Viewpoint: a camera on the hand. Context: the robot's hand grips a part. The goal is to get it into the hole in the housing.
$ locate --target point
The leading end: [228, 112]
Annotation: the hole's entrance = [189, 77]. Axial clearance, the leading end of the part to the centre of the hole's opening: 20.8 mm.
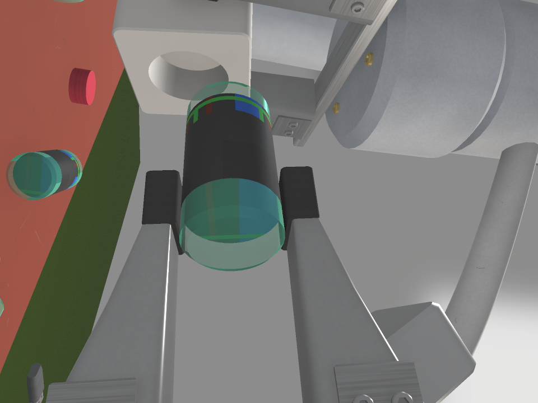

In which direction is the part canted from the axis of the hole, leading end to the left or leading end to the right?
Left

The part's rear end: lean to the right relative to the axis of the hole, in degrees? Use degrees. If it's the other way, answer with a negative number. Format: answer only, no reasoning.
1.8

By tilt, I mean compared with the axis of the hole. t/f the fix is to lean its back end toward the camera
false

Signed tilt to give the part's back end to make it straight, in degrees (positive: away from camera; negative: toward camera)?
+20.3°

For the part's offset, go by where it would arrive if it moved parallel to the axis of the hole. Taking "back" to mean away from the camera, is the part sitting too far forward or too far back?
too far forward

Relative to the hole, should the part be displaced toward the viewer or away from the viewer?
Away from the viewer

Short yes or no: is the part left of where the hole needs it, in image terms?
No
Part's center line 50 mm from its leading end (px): [232, 229]
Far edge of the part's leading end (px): [225, 139]
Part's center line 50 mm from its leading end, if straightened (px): [221, 257]
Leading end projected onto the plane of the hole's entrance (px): [230, 62]
